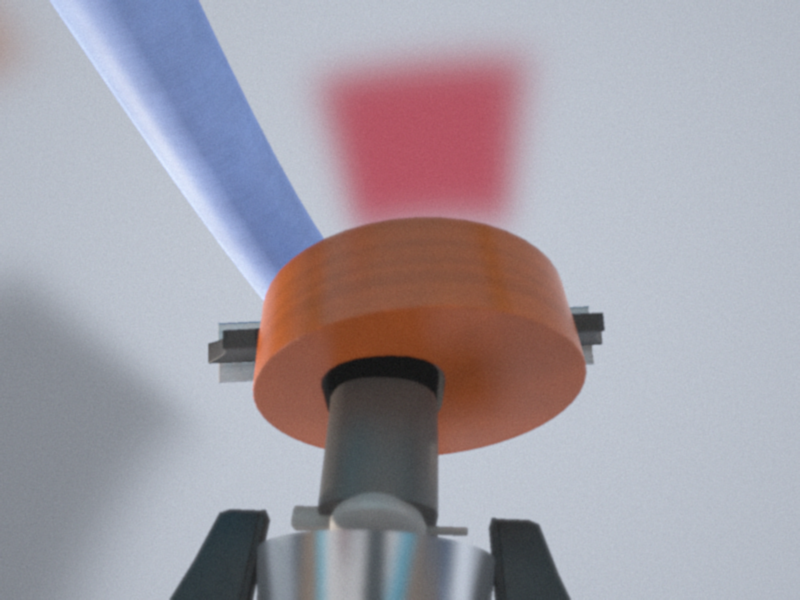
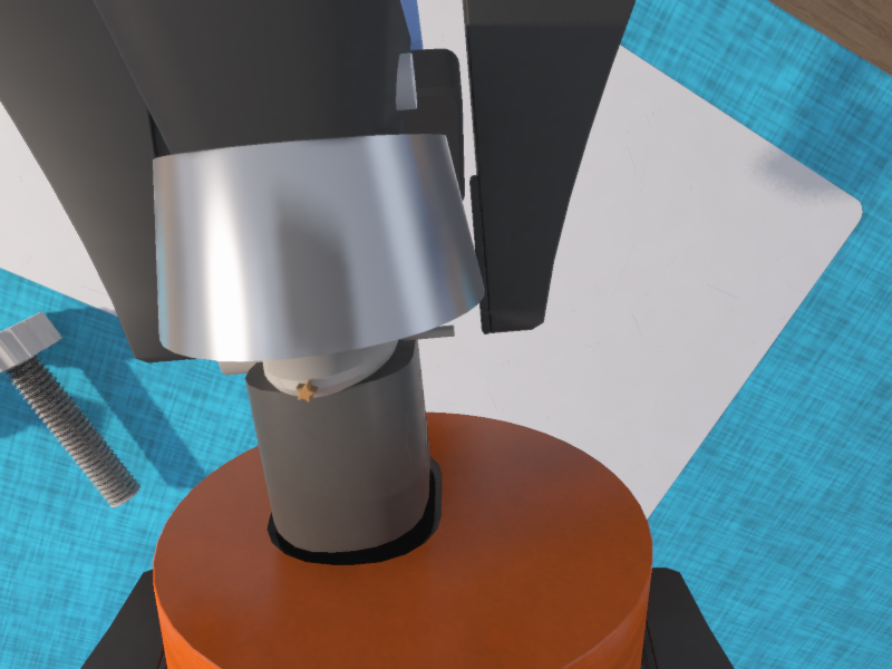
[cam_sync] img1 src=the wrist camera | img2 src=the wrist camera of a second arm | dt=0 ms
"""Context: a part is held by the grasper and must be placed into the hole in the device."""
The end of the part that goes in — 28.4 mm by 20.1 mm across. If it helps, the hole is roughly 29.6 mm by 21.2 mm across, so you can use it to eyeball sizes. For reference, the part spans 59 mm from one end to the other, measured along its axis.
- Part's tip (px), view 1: [385, 409]
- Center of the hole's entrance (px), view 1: [384, 396]
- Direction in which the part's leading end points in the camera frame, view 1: [0.04, -0.82, 0.58]
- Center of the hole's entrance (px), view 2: [361, 493]
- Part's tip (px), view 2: [359, 490]
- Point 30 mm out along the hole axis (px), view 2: [351, 289]
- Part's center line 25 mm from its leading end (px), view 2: [333, 318]
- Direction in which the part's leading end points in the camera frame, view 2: [0.09, 0.95, 0.29]
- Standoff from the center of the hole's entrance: 1.8 mm
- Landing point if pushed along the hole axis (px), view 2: [359, 501]
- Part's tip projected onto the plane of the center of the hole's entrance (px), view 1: [385, 401]
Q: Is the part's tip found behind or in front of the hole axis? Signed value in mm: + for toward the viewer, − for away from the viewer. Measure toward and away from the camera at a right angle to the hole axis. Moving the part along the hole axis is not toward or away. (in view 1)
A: -2.1
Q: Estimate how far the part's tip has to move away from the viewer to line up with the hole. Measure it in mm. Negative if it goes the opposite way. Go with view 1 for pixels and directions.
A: -2.1
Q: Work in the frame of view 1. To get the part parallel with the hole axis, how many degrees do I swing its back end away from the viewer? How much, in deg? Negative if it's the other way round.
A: -0.4
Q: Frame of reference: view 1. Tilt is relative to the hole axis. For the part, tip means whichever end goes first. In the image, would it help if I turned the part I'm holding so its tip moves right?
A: No
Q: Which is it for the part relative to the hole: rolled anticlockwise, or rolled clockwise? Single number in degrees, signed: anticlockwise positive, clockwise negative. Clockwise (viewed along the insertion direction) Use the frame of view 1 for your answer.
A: 0.2
